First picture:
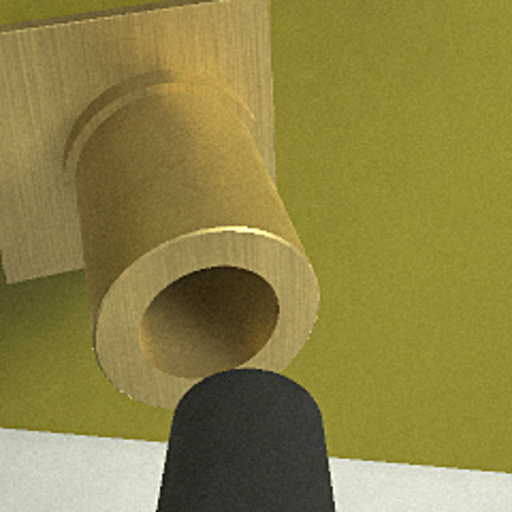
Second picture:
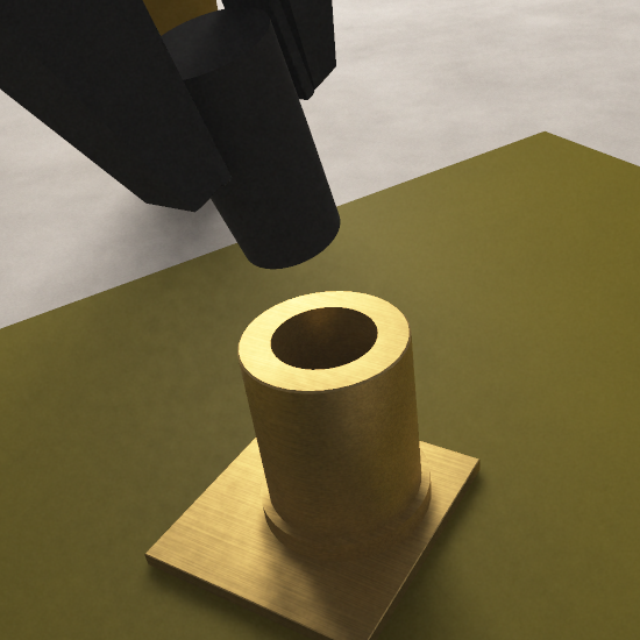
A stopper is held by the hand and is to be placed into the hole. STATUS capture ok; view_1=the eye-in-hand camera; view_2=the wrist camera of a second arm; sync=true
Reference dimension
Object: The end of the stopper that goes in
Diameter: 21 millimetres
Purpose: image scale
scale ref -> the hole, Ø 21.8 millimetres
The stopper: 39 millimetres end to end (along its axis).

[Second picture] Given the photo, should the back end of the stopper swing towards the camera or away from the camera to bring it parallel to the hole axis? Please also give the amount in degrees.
Away, 9 degrees
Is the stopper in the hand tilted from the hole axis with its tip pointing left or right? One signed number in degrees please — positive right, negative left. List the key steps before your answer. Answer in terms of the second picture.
Tip at (291, 234)
30 mm back along its center line: (226, 94)
If it were straight, that would be at (266, 75)
The difference has a component of 41.3 px left
At about 6.13 px/mm, that's 41.3 / 6.13 = 6.7 mm
Its back end leans asin(6.7 / 30) = 13° that way, so its tip points right
Answer: 13
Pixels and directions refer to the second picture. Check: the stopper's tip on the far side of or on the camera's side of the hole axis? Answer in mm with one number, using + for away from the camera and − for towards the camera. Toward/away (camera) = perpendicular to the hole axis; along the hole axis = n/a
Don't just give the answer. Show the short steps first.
The second picture: tip at (291, 234), hole at (324, 336)
The first picture: tip at (247, 428), hole at (210, 323)
Let g be the gap along the axis, d the offset away from the second picture's camera, and s the offset to the right in the second picture
s ≈ -3.1 mm
In the second picture it looks 20.0 mm out along the axis: 0.82 g + 0.57 d + 0.01 s = 20.0
In the first picture it looks 0.9 mm across the axis (right is positive): 0.87 d + 0.5 s = 0.9
Solving: g = 22.5 mm, d = 2.8 mm
Answer: 2.8
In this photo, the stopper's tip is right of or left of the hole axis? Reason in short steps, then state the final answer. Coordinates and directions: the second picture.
Tip at (291, 234), hole at (324, 336)
Gap along the axis ≈ 22.4 mm
Pushed straight in, it lands at (307, 331)
Its miss has a component of 15.4 px left
Scale that way ≈ 4.94 px/mm
Offset = 15.4 / 4.94 = 3.1 mm
Answer: Left
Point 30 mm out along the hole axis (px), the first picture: (262, 507)
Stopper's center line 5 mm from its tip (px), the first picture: (247, 462)
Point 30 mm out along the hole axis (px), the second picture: (304, 201)
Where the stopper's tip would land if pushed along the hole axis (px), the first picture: (210, 302)
